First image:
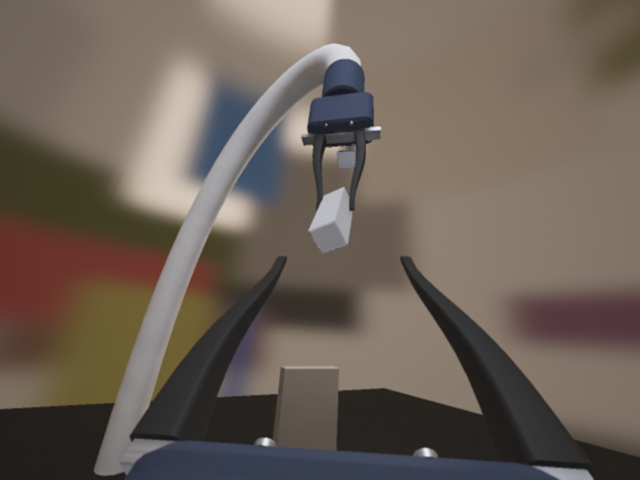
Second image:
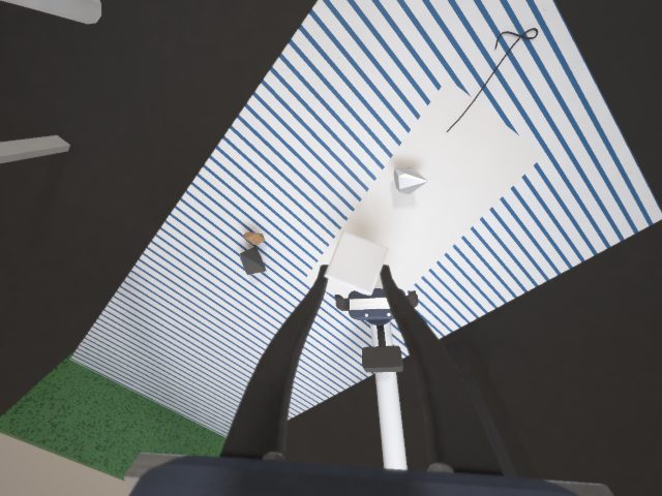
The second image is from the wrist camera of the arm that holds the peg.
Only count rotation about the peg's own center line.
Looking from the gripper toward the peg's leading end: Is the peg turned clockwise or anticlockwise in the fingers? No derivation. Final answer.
Clockwise
